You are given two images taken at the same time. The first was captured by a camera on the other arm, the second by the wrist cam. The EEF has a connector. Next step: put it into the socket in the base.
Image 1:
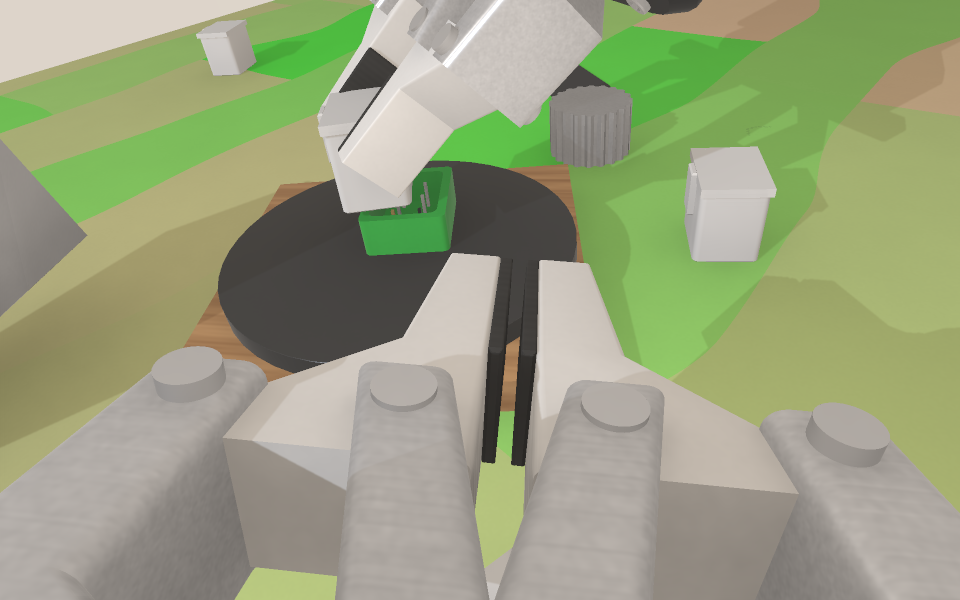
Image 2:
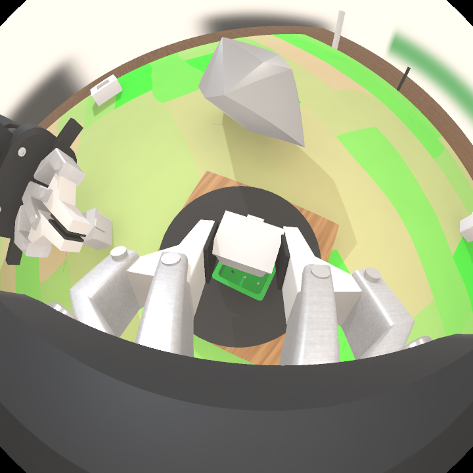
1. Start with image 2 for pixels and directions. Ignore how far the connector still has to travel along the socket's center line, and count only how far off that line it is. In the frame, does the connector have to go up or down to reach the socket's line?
It has to go down in the frame.
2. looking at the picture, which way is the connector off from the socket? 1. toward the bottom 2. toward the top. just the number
2
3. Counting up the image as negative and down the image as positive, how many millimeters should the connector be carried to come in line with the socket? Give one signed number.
+6.0 mm
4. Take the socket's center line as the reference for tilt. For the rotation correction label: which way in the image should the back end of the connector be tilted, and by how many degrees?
Left, 2°
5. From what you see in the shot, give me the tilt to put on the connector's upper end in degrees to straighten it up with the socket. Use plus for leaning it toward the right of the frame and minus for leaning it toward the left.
-2°
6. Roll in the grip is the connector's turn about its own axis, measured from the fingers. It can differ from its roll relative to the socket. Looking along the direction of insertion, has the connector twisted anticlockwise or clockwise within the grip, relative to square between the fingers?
clockwise
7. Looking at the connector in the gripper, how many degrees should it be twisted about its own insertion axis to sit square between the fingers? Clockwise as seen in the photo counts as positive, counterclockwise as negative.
-14°
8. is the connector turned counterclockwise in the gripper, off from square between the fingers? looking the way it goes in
no
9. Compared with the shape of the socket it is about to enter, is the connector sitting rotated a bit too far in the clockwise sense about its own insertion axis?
No
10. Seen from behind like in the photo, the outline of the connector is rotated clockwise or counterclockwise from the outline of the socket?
counterclockwise
